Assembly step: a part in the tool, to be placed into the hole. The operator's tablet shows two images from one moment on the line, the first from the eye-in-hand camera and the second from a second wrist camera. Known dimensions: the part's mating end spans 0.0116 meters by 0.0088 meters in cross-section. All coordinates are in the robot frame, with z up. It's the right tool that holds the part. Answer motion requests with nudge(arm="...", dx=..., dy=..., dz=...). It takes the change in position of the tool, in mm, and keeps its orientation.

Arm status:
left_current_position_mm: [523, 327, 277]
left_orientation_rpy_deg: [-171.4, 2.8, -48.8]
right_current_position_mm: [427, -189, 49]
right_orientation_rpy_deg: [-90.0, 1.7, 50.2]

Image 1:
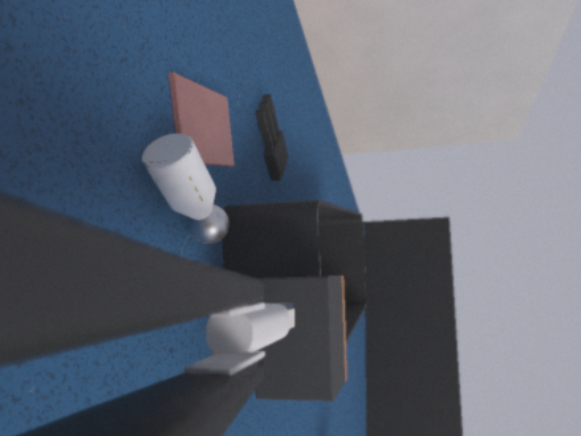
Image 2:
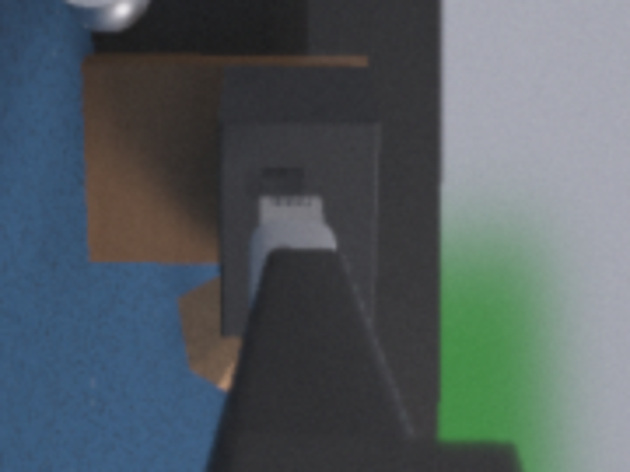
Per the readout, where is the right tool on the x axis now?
427 mm
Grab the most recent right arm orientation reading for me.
[-90.0, 1.7, 50.2]
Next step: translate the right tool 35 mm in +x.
nudge(arm="right", dx=35, dy=0, dz=0)
